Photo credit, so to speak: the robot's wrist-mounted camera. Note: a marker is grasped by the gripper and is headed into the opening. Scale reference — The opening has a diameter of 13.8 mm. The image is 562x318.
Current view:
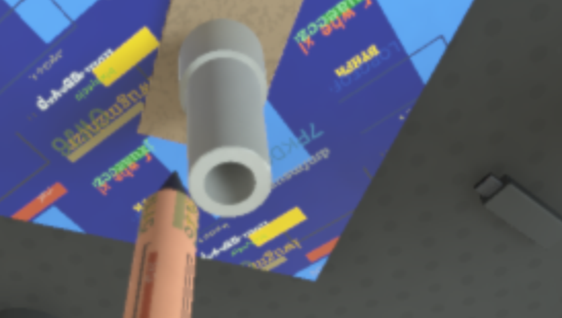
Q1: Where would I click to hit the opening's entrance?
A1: (229, 183)
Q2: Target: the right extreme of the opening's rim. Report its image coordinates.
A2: (256, 182)
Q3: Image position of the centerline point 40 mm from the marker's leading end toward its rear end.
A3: (160, 288)
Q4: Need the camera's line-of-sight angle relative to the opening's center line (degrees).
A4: 37 deg
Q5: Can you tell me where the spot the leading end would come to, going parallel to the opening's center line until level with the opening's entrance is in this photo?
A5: (175, 128)
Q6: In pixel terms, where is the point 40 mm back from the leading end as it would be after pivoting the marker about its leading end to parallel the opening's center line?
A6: (175, 298)
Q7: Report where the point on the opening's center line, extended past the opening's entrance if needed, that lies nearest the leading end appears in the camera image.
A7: (233, 228)
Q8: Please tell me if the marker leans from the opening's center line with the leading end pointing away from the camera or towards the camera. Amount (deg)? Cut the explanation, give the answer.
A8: away, 4 deg
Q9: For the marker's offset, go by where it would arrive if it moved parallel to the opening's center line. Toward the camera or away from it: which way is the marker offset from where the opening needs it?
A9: Toward
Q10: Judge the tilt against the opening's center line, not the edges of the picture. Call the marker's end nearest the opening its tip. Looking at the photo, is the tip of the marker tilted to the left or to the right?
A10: To the right.
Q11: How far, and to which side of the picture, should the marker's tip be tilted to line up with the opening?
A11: 4° to the left
